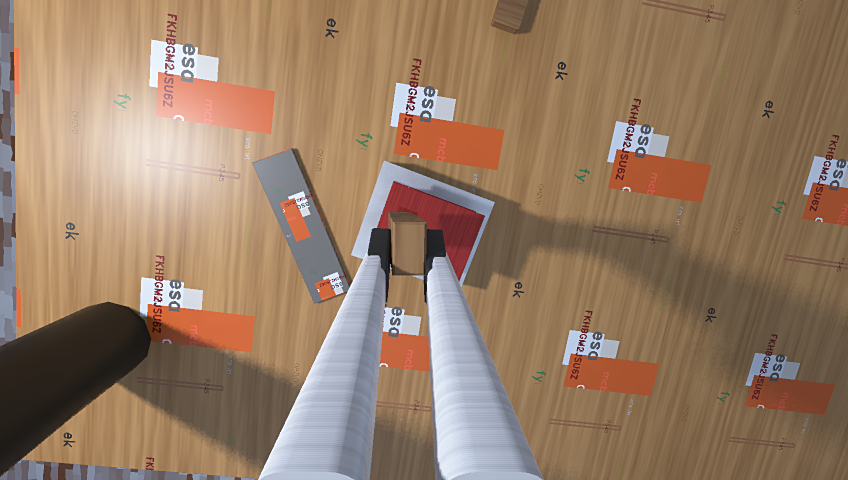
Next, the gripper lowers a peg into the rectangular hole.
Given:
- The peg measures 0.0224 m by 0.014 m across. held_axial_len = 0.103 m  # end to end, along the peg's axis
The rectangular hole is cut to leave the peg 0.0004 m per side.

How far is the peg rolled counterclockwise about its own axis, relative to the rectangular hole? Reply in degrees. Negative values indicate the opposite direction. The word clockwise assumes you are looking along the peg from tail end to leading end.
19
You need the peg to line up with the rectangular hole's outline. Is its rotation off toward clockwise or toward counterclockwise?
It's off toward counterclockwise.
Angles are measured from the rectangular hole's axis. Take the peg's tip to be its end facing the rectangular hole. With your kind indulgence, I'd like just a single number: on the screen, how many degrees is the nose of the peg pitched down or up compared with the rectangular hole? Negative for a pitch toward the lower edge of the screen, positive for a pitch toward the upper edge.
-3°
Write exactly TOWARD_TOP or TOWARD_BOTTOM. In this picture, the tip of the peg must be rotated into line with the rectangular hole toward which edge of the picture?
TOWARD_TOP
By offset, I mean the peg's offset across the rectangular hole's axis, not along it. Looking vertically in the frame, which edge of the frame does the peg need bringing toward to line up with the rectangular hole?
The bottom edge
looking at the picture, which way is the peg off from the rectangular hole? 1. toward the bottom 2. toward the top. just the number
2
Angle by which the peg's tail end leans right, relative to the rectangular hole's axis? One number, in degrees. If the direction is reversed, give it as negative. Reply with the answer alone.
1
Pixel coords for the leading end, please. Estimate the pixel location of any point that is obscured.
(399, 229)
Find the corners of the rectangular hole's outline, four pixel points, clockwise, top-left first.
(399, 206), (418, 212), (407, 241), (389, 235)
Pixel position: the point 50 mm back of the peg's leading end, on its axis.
(403, 236)
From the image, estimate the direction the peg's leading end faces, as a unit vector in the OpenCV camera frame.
[-0.09, -0.12, 0.99]
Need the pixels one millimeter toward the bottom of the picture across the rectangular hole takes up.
1.3
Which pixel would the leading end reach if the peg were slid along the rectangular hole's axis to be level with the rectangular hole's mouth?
(398, 222)
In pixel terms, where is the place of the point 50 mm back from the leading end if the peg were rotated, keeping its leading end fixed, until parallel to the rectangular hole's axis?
(400, 241)
